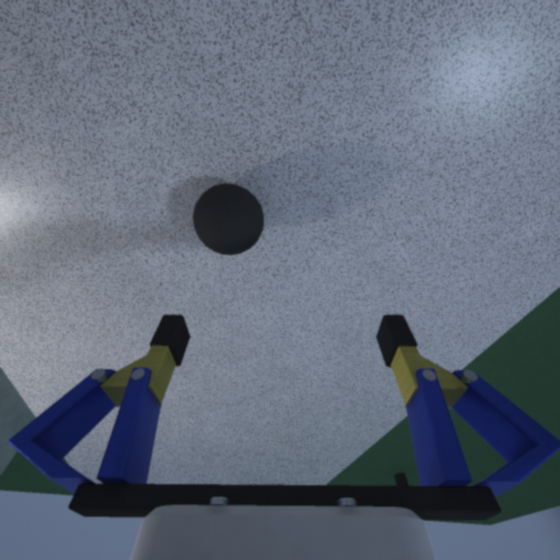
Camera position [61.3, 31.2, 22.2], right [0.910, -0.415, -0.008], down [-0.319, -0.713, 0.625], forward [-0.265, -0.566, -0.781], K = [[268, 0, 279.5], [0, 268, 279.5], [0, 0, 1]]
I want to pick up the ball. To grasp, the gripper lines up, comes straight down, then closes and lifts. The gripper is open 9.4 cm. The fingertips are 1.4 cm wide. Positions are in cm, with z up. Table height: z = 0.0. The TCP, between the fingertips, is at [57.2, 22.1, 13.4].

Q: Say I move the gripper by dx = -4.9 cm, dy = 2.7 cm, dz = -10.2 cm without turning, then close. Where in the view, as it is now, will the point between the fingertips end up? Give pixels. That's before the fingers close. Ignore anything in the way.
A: [210, 223]

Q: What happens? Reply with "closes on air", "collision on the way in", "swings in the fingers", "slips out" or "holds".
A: holds

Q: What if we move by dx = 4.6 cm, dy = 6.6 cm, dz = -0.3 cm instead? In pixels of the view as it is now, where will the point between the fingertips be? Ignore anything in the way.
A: [330, 149]

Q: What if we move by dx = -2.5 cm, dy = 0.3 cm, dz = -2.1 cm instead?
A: [240, 306]

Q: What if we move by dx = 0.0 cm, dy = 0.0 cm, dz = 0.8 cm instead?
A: [282, 340]

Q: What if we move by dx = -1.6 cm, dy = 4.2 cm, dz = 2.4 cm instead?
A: [191, 315]
